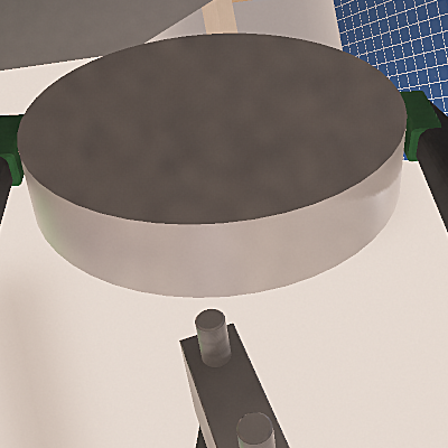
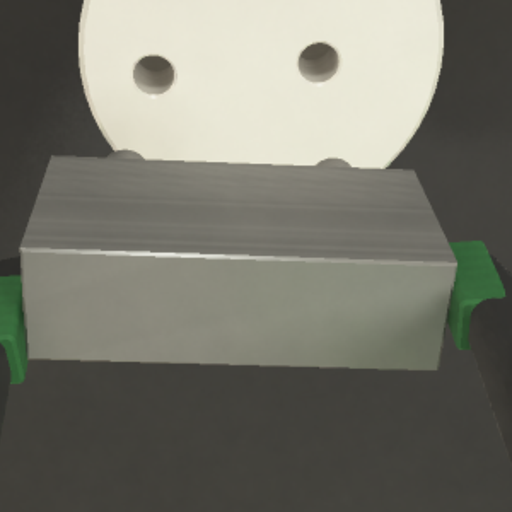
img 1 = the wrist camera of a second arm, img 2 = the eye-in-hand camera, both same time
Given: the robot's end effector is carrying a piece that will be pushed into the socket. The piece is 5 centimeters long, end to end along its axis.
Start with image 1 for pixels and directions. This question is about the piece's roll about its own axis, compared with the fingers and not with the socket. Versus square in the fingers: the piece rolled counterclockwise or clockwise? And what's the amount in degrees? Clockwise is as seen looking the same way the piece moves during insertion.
Clockwise, 7°
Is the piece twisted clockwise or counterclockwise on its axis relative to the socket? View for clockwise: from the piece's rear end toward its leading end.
Clockwise
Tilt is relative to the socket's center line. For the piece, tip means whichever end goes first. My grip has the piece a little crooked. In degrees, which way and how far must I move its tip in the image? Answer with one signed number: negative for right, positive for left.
-4°
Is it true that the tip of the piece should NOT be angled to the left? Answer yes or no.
yes
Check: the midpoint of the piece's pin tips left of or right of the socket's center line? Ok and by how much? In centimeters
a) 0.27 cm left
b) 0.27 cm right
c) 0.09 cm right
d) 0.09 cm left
c
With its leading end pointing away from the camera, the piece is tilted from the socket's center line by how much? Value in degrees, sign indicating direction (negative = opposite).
0
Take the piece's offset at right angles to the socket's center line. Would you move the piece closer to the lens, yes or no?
No
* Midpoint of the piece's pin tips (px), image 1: (230, 367)
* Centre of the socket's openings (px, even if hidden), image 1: (212, 190)
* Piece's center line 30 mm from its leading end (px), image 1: (242, 440)
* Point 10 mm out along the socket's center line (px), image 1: (215, 226)
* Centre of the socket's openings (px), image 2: (236, 70)
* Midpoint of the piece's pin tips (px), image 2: (229, 175)
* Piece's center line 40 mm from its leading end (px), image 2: (235, 280)
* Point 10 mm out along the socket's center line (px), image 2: (238, 86)
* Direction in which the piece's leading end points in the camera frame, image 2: [-0.03, -0.50, 0.86]
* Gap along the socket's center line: 5.35 cm
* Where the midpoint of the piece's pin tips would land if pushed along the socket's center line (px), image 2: (221, 69)
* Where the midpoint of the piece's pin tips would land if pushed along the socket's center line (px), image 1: (217, 198)
